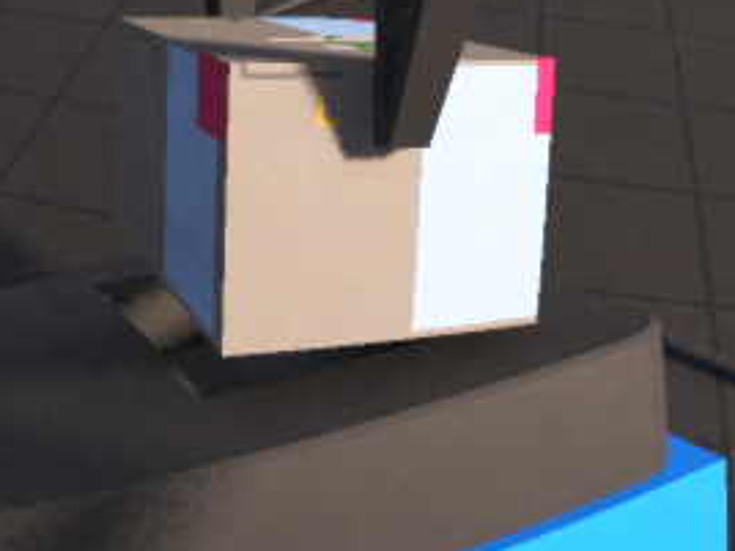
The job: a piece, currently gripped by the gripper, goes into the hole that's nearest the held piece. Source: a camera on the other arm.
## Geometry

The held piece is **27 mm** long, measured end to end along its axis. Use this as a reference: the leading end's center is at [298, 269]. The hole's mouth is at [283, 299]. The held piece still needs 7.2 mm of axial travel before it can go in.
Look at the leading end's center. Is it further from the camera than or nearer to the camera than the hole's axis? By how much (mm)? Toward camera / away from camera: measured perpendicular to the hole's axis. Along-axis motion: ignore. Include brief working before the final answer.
Leading end at [298, 269], hole at [283, 299]
Gap along the axis ≈ 7.2 mm
Pushed straight in, it lands at [307, 326]
Its miss has a component of 30.6 px nearer to the camera
Scale that way ≈ 2.29 px/mm
Offset = 30.6 / 2.29 = 13.4 mm
=> 13.4 mm nearer
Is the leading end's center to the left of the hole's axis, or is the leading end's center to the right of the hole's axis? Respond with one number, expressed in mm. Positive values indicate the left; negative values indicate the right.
-2.4
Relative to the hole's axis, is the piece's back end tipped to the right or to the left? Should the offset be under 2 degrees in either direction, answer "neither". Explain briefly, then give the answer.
Leading end at [298, 269]
20 mm back along its center line: [305, 100]
If it were straight, that would be at [274, 101]
The difference has a component of 30.3 px to the right
At about 8.79 px/mm, that's 30.3 / 8.79 = 3.4 mm
Its back end leans asin(3.4 / 20) = 10° that way, so its leading end points to the left
=> right
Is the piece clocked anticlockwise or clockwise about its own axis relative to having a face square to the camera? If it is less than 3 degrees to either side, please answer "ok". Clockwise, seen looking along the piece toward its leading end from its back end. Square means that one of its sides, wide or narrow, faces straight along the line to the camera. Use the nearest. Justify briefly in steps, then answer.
Across its leading end, its midline runs from [158, 277] to [427, 259]
Square to the camera, that would run from [156, 262] to [441, 272]
So it's rolled about 20° anticlockwise
=> anticlockwise
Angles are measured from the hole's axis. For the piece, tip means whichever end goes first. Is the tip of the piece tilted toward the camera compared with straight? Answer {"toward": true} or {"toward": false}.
{"toward": false}
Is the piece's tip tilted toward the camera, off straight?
No.
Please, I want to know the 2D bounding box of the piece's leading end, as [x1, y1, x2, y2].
[115, 211, 535, 356]
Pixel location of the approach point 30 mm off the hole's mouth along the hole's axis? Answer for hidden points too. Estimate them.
[249, 70]
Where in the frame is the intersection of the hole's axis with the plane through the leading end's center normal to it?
[275, 246]
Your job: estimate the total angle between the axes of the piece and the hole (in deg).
10
